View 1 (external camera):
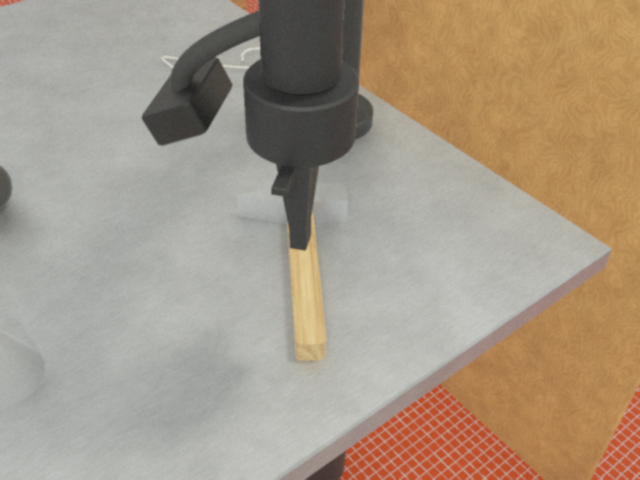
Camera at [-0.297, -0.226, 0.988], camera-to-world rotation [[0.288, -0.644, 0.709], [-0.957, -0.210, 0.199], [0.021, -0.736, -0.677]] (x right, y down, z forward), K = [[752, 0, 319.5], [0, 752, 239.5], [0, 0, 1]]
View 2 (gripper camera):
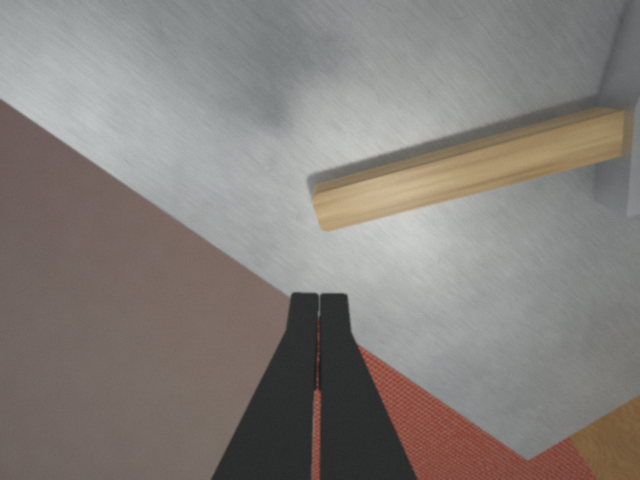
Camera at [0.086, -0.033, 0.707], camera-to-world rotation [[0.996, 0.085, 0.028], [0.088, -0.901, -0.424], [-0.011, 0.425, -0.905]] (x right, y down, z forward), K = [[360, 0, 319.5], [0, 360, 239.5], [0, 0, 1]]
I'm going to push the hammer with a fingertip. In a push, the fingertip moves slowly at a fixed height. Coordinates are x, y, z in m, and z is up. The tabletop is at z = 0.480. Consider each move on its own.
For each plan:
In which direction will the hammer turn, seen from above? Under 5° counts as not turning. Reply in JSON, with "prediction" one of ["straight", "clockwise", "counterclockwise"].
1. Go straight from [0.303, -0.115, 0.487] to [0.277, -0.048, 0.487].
{"prediction": "counterclockwise"}
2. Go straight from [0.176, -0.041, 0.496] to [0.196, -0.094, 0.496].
{"prediction": "counterclockwise"}
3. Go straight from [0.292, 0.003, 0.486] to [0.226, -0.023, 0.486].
{"prediction": "counterclockwise"}
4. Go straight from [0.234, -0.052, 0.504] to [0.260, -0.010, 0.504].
{"prediction": "clockwise"}
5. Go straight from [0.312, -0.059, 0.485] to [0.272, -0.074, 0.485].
{"prediction": "clockwise"}
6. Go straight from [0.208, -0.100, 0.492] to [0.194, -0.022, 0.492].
{"prediction": "clockwise"}
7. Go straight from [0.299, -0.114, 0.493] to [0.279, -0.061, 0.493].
{"prediction": "counterclockwise"}
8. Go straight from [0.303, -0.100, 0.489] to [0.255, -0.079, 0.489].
{"prediction": "clockwise"}
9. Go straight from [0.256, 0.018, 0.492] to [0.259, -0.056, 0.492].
{"prediction": "counterclockwise"}
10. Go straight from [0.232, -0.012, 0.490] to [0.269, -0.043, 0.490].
{"prediction": "clockwise"}
